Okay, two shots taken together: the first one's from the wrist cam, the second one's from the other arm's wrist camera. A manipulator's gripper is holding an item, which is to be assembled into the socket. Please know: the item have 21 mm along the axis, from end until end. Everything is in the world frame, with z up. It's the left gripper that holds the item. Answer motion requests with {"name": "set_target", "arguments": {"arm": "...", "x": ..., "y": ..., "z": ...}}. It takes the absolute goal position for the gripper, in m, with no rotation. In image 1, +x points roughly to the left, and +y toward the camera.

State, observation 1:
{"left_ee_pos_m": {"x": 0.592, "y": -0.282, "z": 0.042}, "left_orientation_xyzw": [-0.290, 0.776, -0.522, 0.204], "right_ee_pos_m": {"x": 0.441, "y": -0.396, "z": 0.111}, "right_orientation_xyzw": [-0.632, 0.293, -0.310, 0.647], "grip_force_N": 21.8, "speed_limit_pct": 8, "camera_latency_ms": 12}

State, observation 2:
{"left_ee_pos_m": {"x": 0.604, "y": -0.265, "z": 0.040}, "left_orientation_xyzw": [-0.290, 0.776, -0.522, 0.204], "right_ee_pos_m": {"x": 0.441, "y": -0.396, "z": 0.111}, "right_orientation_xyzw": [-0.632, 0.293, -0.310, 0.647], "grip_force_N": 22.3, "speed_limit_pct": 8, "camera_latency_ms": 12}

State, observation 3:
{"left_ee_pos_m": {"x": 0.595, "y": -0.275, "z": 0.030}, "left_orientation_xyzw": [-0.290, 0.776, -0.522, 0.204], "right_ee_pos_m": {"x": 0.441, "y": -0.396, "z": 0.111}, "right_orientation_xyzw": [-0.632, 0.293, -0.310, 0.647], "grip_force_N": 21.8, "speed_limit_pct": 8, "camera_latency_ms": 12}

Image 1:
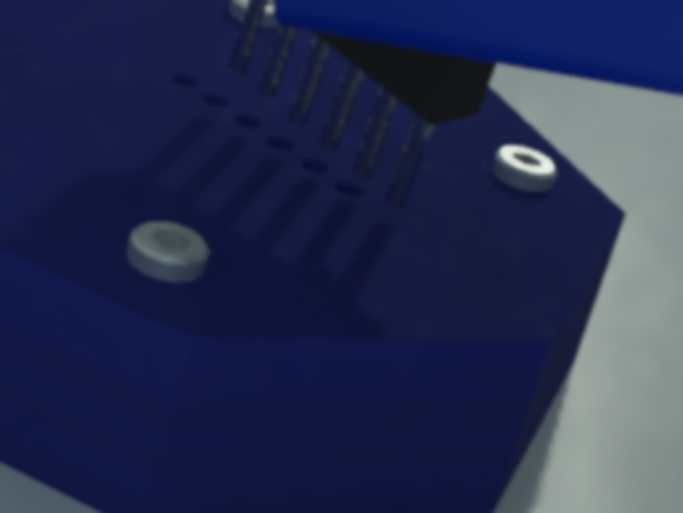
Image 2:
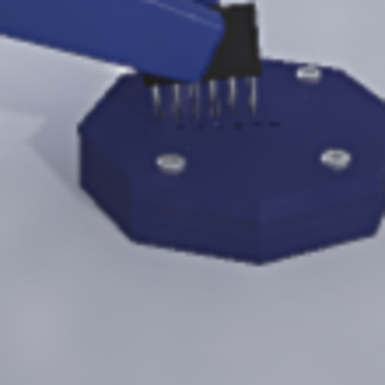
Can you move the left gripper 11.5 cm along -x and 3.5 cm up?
{"name": "set_target", "arguments": {"arm": "left", "x": 0.480, "y": -0.275, "z": 0.065}}
